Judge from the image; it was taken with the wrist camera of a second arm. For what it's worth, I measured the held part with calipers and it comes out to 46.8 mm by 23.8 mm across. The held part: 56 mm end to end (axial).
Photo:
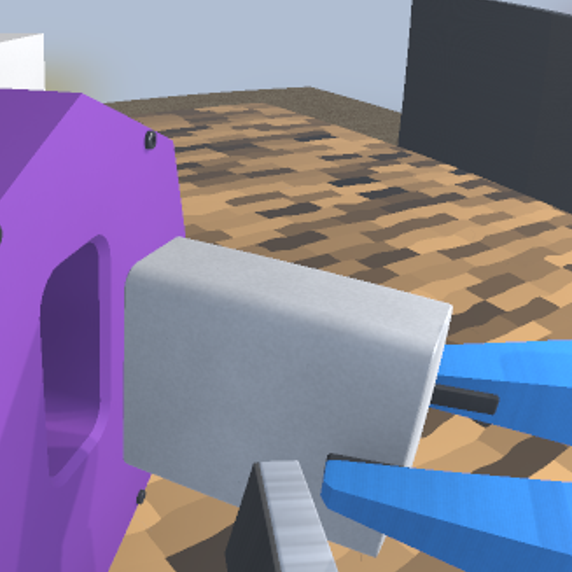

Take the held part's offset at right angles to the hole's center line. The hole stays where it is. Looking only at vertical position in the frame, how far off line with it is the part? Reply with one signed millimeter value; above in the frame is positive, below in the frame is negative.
+6.2 mm
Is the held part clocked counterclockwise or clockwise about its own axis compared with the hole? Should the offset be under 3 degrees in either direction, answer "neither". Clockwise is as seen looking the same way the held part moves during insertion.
neither
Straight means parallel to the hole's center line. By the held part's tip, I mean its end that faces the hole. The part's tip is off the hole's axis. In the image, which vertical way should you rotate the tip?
Down
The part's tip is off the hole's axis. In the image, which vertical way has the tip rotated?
Up
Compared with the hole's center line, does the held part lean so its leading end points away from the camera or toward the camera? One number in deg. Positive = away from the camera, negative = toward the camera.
7
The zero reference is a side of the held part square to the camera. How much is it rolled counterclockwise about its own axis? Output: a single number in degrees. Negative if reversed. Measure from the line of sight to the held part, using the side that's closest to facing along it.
34
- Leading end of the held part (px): [153, 353]
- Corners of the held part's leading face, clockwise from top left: [123, 269], [184, 230], [175, 416], [121, 470]
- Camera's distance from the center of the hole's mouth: 15.9 cm
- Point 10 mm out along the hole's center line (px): [121, 375]
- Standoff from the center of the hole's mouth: 16.6 mm
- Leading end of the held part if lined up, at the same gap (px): [149, 382]
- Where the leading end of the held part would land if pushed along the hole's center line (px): [82, 336]
